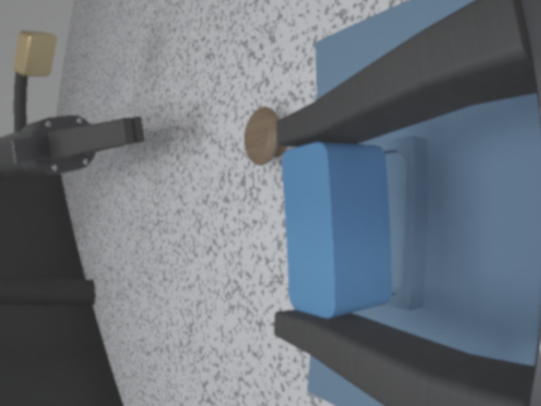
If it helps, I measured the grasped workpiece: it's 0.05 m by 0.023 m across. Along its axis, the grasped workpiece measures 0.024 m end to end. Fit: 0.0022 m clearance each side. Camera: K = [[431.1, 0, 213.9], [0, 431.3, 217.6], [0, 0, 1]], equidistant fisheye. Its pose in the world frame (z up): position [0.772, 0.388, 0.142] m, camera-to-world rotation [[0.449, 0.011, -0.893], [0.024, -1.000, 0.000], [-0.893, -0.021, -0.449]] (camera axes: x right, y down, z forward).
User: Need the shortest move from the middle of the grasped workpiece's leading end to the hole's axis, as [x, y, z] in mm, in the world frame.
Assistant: [-14.3, 1.0, 0.0]
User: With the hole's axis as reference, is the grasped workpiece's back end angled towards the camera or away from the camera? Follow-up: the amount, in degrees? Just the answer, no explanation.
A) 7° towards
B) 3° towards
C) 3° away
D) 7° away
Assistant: C
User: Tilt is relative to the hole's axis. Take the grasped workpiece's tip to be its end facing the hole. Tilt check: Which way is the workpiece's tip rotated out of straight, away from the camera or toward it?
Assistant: The tip is rotated 3° toward the camera.
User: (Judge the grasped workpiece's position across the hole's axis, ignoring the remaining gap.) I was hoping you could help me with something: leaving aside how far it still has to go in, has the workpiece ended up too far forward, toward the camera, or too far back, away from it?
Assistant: forward
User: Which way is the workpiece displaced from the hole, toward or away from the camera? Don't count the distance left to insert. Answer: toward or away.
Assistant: toward
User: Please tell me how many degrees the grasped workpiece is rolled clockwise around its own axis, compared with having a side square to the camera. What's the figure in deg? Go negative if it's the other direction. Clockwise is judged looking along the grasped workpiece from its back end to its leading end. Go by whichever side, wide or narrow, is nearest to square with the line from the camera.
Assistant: 4
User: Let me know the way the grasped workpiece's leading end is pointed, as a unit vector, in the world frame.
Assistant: [0.05, 0.08, -1.00]
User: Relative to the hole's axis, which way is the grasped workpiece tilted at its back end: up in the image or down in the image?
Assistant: down
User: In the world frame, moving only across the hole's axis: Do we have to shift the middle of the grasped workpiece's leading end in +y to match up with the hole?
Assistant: yes
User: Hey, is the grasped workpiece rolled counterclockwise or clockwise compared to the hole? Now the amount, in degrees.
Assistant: counterclockwise, 1°
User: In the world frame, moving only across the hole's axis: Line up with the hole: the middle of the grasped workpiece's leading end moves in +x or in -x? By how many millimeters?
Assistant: -x, 14.3 mm
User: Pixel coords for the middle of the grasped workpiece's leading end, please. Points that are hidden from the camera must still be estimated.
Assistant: [365, 225]
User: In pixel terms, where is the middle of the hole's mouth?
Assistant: [377, 222]
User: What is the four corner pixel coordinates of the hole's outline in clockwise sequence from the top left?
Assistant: [353, 155], [405, 147], [401, 298], [349, 288]
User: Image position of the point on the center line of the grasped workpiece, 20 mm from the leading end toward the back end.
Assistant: [317, 229]
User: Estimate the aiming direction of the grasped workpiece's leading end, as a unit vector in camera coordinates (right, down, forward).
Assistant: [0.91, -0.06, 0.41]
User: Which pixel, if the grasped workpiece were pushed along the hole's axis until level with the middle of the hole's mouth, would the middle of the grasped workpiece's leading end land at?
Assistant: [406, 225]
